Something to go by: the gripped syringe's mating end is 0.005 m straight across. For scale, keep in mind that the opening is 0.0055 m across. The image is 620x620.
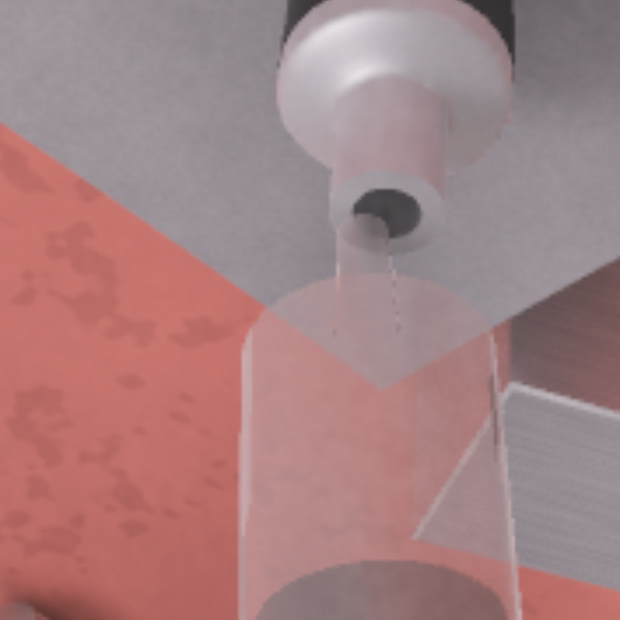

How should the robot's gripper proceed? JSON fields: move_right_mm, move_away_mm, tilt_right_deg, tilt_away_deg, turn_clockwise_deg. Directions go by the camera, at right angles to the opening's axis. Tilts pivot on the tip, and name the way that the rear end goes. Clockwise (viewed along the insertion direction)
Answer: {"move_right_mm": 1.8, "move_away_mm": -1.8, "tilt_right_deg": -5, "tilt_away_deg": -1, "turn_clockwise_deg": 0}
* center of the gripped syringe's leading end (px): (363, 231)
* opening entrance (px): (387, 213)
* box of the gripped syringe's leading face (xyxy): [338, 213, 387, 248]
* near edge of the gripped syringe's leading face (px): (364, 213)
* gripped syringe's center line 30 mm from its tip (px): (376, 534)
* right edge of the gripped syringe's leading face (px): (388, 231)
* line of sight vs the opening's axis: 43°
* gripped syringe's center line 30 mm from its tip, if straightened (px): (340, 527)
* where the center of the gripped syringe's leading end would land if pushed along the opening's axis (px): (363, 228)
